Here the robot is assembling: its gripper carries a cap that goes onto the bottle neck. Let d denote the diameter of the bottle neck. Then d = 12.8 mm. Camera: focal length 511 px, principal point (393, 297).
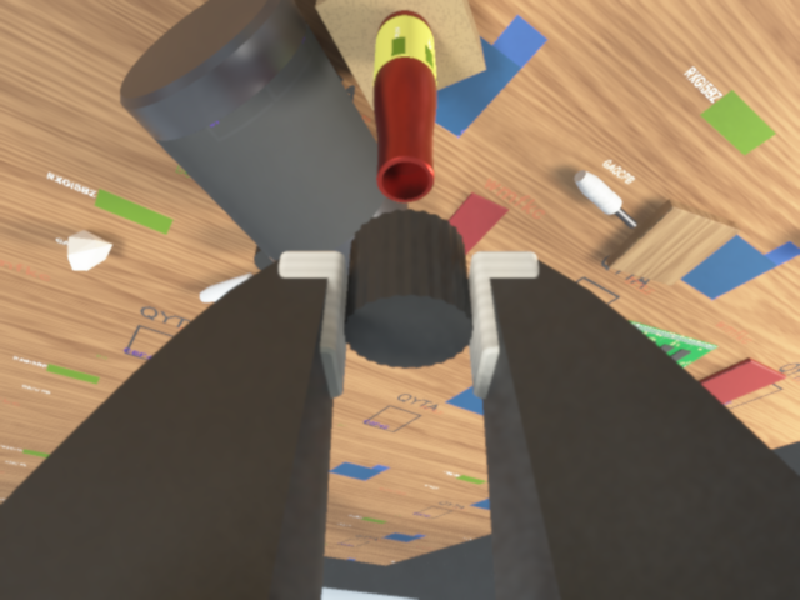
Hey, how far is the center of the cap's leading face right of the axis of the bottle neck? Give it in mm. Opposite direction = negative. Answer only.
0.3
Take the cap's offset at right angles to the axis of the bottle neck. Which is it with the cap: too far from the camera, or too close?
Too close to the camera, 11.2 mm.
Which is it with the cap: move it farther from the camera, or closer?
Move it farther from the camera, 11.2 mm.
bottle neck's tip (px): (405, 181)
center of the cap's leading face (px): (407, 252)
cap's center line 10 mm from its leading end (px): (407, 300)
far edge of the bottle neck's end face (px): (405, 203)
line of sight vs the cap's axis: 47°
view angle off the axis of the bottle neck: 39°
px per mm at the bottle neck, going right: 4.6
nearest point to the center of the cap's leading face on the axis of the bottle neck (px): (406, 294)
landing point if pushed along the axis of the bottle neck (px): (406, 137)
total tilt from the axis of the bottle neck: 0°
